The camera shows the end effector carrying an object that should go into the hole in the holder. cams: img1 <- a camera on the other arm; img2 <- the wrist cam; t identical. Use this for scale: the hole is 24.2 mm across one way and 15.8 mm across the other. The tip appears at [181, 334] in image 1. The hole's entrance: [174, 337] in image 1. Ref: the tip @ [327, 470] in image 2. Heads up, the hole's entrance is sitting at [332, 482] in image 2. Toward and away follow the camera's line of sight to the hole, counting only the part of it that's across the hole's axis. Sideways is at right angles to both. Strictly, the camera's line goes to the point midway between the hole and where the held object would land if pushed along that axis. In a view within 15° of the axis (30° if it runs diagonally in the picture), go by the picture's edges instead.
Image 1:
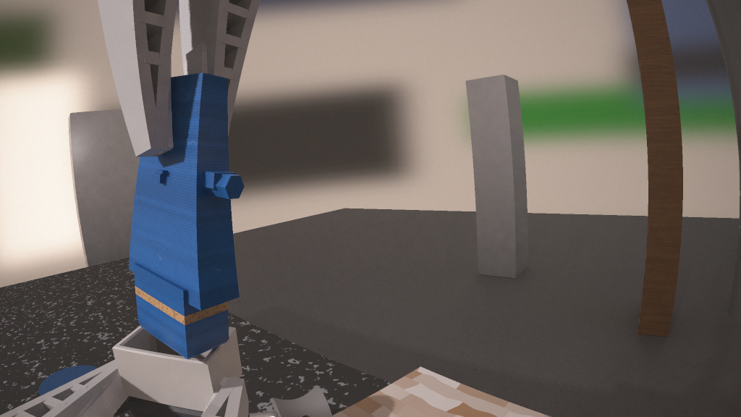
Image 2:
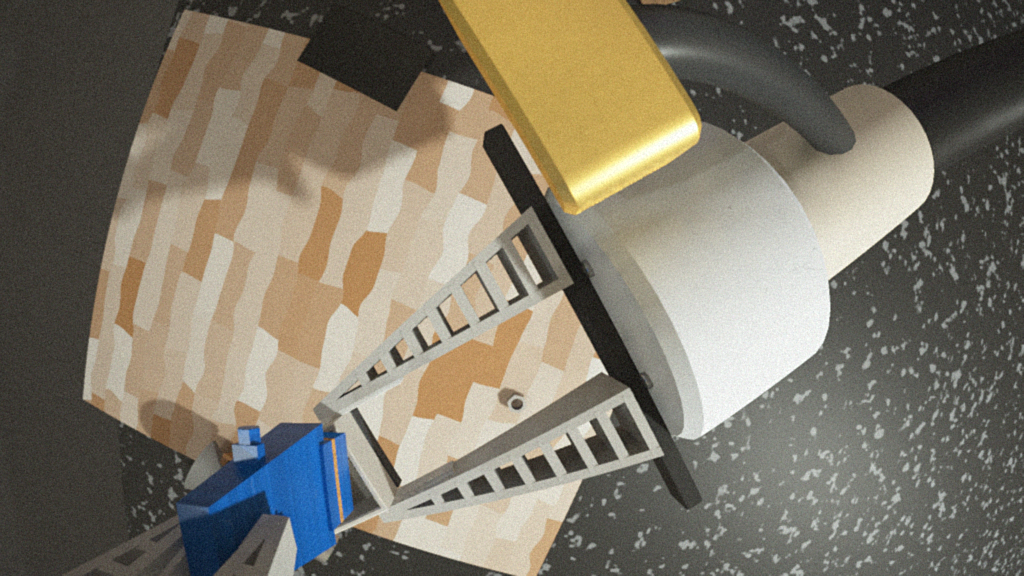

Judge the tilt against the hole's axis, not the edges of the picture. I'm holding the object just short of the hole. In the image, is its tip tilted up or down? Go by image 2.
Down

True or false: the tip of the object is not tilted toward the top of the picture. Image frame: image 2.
True

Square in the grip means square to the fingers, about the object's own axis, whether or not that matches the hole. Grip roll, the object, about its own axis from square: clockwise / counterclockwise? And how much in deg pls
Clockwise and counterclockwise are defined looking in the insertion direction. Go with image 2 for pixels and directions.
Counterclockwise, 4°

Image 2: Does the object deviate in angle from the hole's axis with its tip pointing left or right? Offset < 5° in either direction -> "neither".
neither

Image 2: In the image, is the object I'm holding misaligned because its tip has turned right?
Yes

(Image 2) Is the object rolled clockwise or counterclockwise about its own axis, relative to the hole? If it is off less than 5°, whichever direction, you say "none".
Clockwise

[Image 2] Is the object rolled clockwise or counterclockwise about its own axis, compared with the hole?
Clockwise

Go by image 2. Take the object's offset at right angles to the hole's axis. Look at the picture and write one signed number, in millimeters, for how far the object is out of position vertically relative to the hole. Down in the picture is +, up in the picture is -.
-4 mm
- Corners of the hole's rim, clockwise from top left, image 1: [121, 344], [151, 320], [226, 329], [203, 358]
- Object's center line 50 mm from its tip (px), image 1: [183, 124]
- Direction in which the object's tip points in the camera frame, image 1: [-0.11, 0.98, 0.14]
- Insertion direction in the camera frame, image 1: [0.00, 0.99, 0.15]
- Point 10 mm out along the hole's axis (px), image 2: [320, 496]
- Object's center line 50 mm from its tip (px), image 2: [231, 537]
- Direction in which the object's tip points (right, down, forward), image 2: [0.03, 0.07, 1.00]
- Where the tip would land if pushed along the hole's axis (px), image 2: [330, 467]
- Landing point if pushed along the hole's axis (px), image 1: [183, 342]

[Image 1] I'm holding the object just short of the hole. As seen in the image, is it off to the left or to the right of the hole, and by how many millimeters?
To the right, 2 mm

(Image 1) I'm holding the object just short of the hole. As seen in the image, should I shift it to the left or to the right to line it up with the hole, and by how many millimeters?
To the left, 2 mm
